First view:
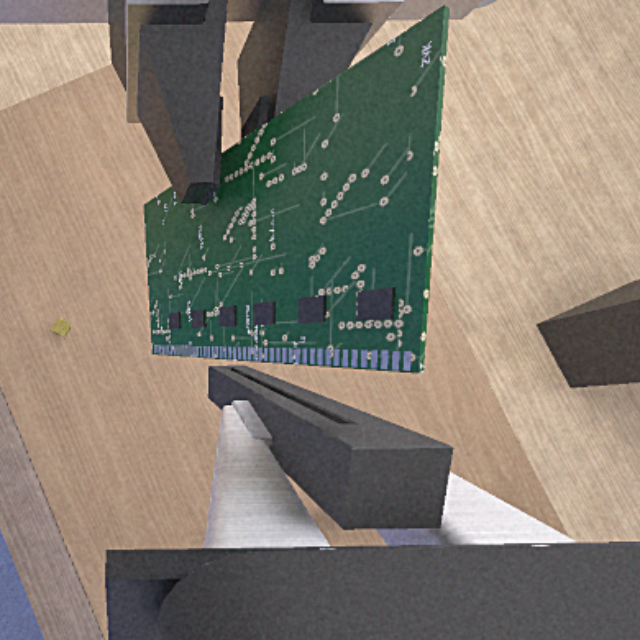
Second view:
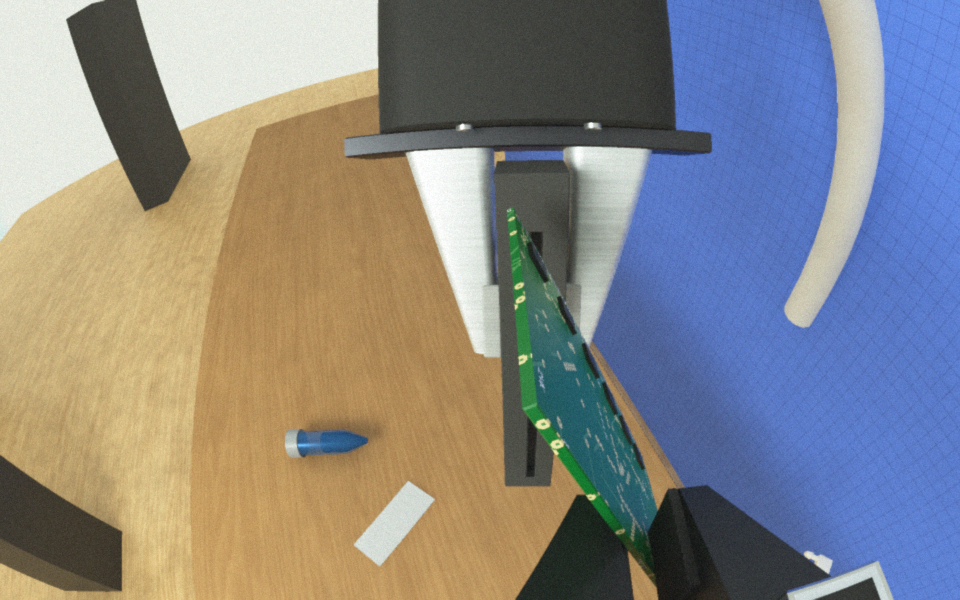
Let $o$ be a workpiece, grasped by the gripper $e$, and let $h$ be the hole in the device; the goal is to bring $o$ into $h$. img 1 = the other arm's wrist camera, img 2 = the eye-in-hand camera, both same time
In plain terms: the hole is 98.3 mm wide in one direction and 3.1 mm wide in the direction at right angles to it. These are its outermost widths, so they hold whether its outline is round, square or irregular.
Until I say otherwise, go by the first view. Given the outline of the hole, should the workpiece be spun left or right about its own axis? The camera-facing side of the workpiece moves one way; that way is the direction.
left
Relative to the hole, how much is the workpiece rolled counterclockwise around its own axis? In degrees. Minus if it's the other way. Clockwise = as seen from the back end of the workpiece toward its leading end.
+27
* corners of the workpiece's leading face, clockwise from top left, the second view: [512, 219], [518, 216], [640, 451], [636, 453]
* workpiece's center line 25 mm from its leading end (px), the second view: [612, 433]
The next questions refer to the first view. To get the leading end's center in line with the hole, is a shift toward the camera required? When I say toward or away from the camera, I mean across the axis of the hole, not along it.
no
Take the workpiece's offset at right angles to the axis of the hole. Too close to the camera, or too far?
Too close.
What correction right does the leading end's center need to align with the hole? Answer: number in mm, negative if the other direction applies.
+9.5
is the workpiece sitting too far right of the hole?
no
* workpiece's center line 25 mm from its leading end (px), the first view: [234, 272]
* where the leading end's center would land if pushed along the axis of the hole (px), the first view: [234, 394]
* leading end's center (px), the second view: [593, 363]
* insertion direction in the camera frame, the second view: [0.08, -0.50, 0.86]
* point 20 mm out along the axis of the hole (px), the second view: [535, 431]
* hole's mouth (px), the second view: [534, 383]
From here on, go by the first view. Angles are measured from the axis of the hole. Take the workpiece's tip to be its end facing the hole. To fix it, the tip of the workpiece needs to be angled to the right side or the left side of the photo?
It needs to be angled to the left side.
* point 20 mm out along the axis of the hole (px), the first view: [269, 325]
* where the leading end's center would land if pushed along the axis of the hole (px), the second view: [588, 340]
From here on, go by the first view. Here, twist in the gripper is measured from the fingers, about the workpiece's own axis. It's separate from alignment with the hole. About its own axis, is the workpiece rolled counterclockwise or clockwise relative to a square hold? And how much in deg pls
27° counterclockwise
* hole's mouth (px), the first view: [265, 384]
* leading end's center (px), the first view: [235, 360]
